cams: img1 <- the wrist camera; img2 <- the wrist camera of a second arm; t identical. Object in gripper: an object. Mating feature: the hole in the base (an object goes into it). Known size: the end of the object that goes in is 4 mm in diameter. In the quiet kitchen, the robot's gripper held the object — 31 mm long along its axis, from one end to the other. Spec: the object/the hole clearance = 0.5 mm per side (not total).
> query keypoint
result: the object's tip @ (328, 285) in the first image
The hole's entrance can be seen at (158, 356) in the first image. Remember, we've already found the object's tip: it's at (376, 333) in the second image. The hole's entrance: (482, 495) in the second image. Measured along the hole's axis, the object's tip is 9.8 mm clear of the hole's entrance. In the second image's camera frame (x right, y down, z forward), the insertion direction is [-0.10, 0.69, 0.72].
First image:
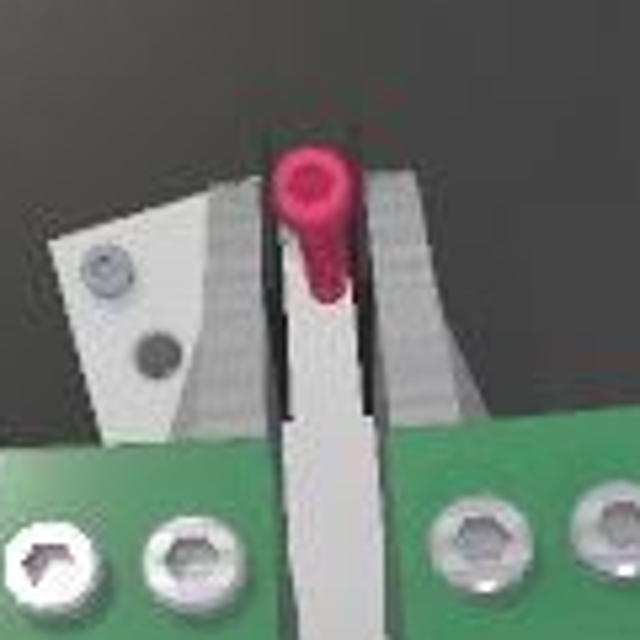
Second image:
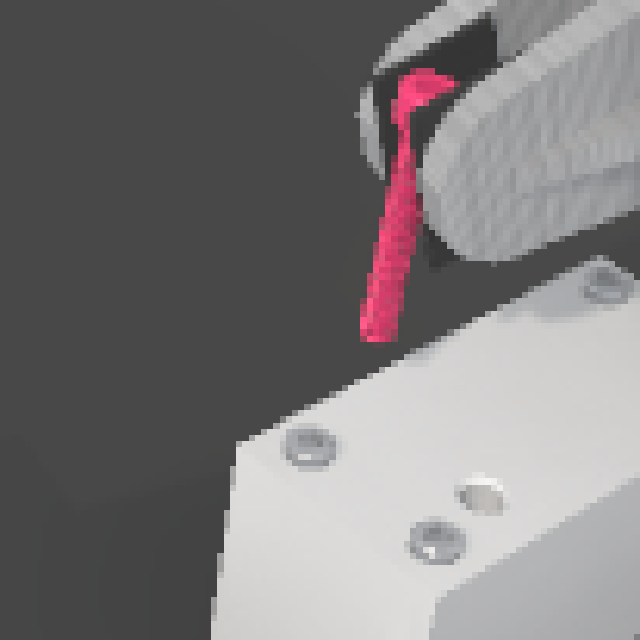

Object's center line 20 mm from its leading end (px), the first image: (317, 226)
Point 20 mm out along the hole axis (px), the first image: (126, 313)
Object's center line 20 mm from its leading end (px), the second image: (410, 179)
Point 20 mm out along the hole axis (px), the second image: (519, 346)
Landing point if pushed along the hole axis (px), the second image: (362, 403)
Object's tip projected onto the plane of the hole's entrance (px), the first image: (329, 308)

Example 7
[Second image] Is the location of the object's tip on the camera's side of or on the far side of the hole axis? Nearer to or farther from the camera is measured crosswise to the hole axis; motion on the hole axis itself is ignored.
Far side

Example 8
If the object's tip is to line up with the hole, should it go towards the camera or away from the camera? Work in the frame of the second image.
Towards

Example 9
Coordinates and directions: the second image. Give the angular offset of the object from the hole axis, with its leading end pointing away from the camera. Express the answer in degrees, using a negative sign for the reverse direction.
1.4

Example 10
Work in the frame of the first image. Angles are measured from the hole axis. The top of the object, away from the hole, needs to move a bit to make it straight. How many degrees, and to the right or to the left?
1.9° to the right
